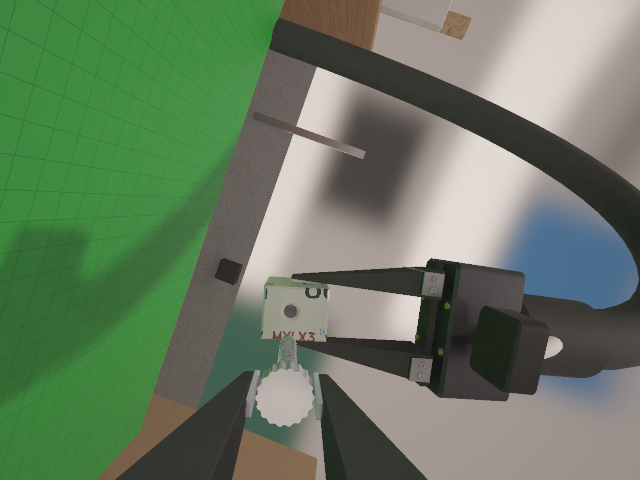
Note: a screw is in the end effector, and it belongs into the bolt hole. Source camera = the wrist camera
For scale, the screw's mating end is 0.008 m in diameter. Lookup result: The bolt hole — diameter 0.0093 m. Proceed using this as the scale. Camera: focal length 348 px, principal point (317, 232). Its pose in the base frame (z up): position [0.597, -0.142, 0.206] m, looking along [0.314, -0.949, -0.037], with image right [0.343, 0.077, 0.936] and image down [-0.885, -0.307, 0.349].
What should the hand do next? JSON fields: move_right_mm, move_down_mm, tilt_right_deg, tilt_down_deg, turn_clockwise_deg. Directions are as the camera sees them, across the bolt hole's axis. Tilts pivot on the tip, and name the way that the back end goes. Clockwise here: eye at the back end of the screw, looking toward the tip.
{"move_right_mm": 0.1, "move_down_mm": 0.0, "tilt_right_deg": 0, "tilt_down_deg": 0, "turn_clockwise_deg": 0}
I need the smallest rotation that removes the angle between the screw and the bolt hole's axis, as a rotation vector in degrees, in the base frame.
[0, 0, 0]
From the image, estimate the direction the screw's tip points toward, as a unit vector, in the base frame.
[0.30, -0.95, -0.10]
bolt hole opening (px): (290, 311)
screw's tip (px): (288, 342)
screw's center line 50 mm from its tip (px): (285, 389)
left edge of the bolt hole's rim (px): (283, 312)
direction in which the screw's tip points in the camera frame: [-0.06, -0.01, 1.00]
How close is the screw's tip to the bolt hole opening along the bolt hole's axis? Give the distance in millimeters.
Can't tell exactly when looking along the axis: about 52 to 77 mm. A side view would help.
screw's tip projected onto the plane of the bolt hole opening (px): (290, 311)
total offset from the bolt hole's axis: 0.1 mm
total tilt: 0°
